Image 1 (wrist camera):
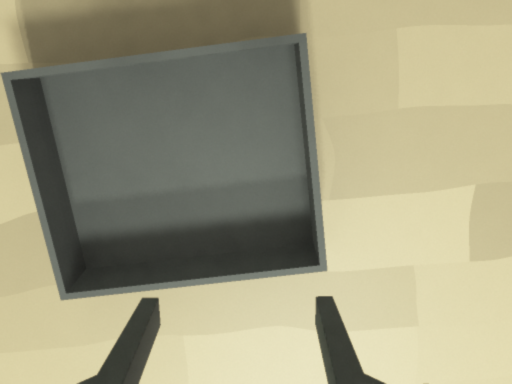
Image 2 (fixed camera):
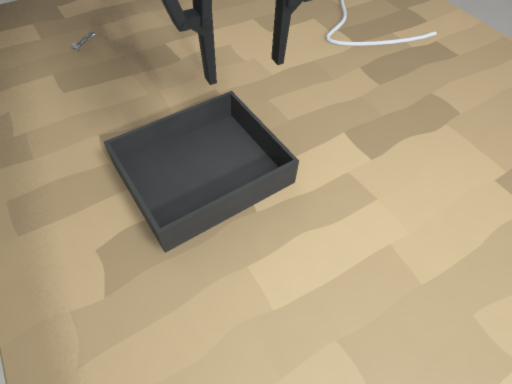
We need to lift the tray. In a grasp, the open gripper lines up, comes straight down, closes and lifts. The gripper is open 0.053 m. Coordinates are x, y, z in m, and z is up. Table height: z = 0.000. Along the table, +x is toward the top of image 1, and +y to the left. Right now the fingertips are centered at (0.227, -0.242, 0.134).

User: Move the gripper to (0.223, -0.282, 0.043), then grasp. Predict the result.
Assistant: The fingers miss it, and close on air.

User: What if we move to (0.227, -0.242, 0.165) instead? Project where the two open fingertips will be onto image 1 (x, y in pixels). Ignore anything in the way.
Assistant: (137, 368) and (328, 367)

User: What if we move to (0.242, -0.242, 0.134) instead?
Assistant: (157, 269) and (316, 268)

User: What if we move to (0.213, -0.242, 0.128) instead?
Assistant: (165, 336) and (312, 335)

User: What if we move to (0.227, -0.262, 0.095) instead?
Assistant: (224, 263) and (350, 262)
